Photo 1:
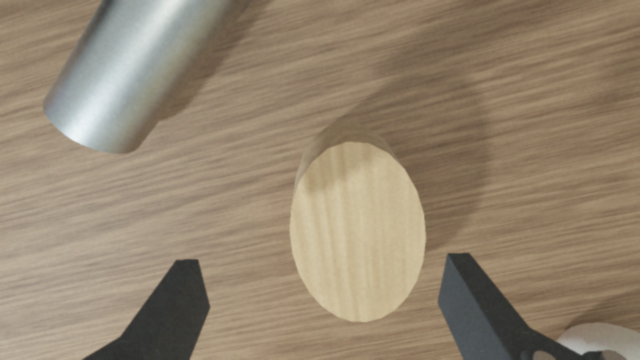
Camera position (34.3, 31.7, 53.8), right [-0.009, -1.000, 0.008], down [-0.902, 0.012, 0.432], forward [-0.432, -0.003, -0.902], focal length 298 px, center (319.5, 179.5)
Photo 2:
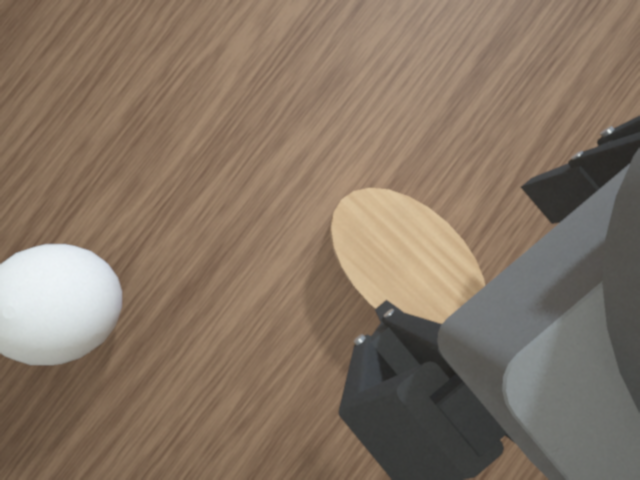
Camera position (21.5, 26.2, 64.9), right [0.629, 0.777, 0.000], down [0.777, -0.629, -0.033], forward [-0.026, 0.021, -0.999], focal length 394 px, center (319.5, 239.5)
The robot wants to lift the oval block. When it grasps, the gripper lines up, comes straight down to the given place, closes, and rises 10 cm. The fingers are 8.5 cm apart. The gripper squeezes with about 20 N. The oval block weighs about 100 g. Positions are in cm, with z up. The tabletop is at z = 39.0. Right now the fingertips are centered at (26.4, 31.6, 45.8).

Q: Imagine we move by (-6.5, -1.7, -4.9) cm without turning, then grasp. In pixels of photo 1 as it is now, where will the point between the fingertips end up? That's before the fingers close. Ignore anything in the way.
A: (350, 301)

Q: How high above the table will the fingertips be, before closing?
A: 1.8 cm

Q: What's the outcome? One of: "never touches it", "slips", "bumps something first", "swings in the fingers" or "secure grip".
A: slips

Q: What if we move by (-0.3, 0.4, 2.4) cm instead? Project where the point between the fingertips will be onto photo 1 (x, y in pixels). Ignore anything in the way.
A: (312, 351)

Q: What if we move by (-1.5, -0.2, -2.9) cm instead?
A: (326, 261)
